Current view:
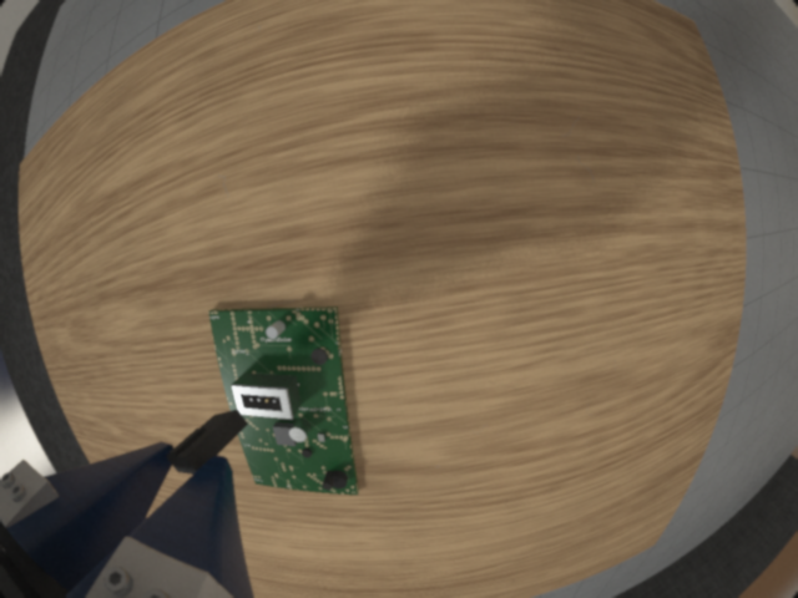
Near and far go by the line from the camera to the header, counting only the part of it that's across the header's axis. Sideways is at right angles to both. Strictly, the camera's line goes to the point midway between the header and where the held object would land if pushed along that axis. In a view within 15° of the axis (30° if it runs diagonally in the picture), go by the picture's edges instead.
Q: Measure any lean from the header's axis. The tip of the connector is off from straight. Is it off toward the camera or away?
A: toward
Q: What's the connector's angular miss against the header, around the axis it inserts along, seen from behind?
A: 25 degrees counterclockwise
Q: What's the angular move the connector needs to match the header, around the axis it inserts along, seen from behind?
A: 25 degrees clockwise
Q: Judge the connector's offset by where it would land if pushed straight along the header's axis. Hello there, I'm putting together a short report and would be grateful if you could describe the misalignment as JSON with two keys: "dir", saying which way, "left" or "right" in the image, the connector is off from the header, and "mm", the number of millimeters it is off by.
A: {"dir": "left", "mm": 4.2}
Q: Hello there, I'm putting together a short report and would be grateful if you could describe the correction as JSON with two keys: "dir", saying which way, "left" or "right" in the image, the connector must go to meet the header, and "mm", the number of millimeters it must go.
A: {"dir": "right", "mm": 4.2}
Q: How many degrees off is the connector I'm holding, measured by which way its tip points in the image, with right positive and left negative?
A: 6°
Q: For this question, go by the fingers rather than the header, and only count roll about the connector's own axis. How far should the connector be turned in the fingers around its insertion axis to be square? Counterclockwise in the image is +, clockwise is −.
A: -26°
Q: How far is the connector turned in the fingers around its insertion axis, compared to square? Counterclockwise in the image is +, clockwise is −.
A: 26°
